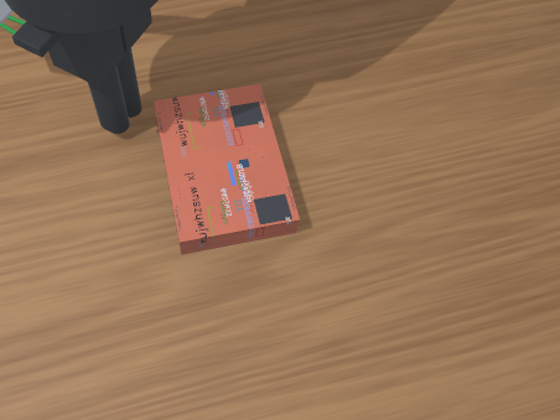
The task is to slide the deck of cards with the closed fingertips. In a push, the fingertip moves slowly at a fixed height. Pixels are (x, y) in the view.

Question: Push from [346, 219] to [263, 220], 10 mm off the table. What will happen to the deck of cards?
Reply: It slides, and turns clockwise by about 20° (seen from above).
